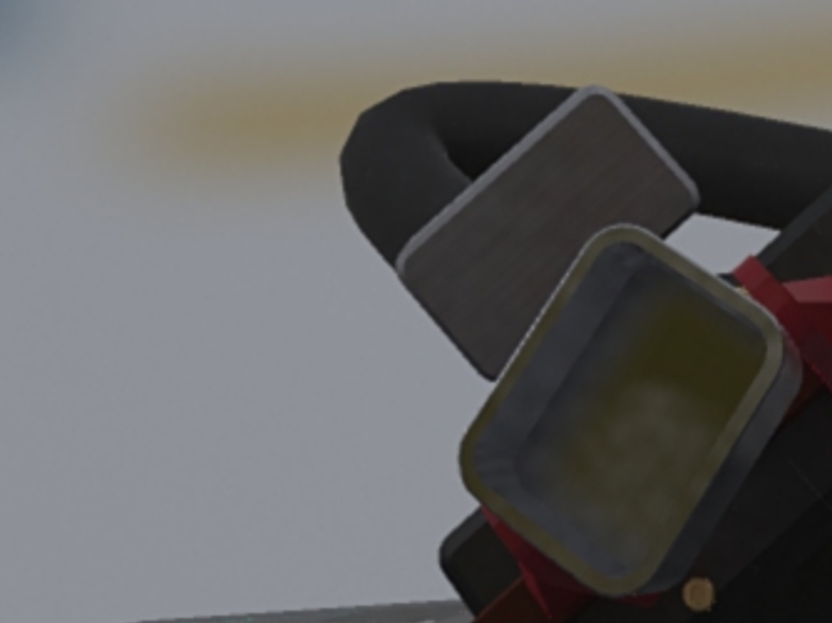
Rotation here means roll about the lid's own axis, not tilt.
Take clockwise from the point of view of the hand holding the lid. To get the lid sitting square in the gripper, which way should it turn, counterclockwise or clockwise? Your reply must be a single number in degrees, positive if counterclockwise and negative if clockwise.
15

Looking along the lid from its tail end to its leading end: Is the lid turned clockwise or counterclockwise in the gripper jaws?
clockwise

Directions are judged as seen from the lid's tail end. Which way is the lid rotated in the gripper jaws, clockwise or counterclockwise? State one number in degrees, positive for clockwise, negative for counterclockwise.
15
